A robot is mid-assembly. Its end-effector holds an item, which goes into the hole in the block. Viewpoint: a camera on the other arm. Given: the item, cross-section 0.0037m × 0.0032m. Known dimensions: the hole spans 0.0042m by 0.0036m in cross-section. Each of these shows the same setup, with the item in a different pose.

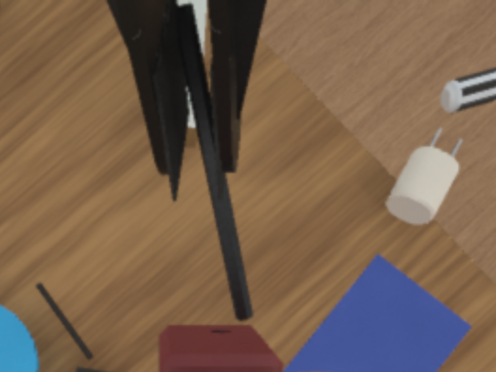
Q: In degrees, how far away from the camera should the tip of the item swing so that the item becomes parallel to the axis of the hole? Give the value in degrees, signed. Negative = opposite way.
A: -6
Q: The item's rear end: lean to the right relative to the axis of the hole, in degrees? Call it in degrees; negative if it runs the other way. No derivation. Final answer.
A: -14

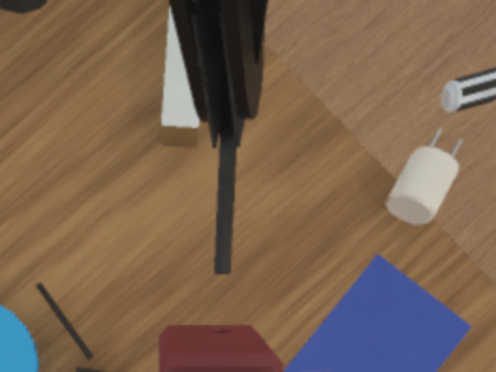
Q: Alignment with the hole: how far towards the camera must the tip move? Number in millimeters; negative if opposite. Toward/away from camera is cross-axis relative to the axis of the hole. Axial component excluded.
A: 1.8
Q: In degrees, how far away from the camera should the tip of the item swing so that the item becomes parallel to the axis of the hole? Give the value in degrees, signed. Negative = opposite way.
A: 3
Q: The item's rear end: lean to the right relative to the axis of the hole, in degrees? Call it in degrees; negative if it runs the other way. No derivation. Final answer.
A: 0

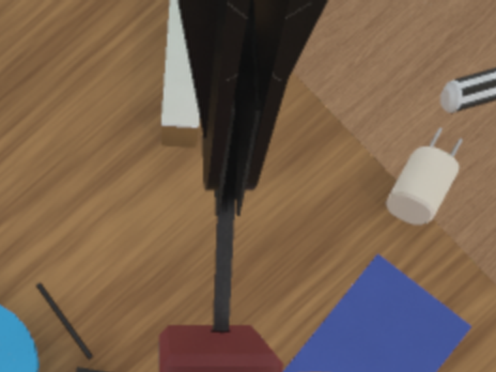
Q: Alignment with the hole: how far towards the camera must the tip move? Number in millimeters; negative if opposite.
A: 0.0
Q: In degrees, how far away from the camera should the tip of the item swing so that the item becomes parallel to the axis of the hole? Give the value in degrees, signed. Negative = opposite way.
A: 0
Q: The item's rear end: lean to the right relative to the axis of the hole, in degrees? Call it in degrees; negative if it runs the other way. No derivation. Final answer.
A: 0

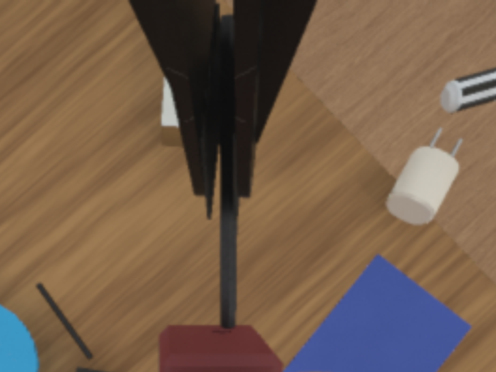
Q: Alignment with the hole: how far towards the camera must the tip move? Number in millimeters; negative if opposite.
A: 3.1
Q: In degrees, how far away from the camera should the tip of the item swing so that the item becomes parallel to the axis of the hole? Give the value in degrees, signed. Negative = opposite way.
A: -5
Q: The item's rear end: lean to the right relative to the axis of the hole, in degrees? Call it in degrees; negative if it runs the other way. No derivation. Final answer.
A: -2

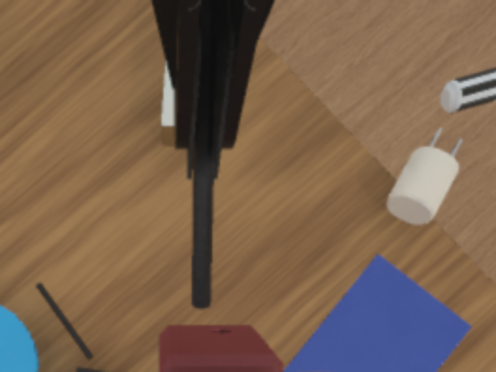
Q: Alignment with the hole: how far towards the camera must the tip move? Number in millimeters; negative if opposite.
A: -6.7
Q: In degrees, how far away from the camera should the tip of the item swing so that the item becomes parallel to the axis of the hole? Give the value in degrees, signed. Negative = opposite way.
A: -7
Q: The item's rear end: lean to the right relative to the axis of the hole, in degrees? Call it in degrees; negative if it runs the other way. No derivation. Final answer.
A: -1

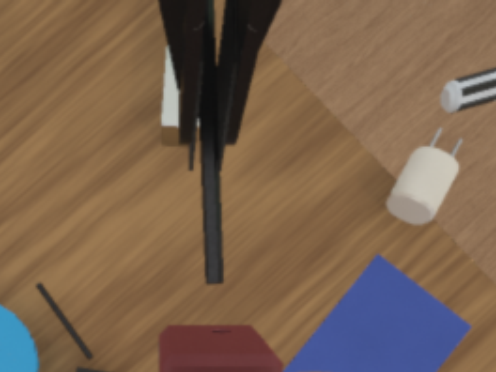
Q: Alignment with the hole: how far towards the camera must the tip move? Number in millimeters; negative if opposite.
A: -0.2
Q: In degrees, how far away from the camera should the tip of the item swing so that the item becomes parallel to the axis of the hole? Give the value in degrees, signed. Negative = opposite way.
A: 9
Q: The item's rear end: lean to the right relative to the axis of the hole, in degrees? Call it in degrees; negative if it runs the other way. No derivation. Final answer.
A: -5

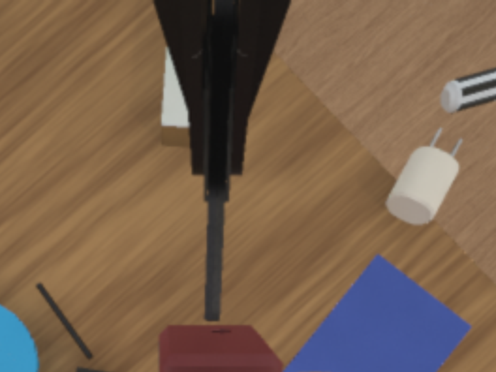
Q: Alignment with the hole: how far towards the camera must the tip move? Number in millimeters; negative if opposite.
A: -1.4
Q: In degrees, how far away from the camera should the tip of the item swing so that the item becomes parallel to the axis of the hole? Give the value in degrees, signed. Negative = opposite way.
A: 0
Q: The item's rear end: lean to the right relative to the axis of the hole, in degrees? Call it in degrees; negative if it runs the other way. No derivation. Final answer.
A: 0

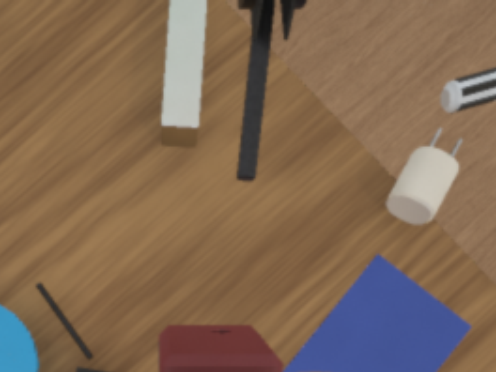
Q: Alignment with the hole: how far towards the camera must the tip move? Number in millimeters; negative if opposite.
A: -4.6
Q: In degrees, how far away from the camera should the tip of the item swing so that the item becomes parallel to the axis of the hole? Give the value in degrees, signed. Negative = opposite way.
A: 9
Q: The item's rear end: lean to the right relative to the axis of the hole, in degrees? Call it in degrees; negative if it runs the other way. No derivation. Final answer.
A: 3
